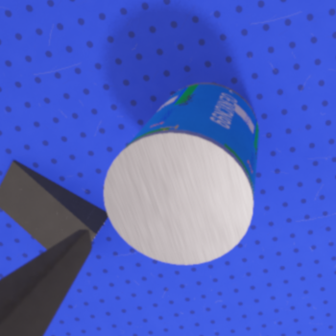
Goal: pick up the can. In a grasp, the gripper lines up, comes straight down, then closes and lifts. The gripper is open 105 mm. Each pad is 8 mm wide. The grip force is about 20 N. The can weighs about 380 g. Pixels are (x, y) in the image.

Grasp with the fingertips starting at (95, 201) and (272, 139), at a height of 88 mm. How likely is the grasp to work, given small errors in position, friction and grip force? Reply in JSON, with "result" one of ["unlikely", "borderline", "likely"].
{"result": "likely"}
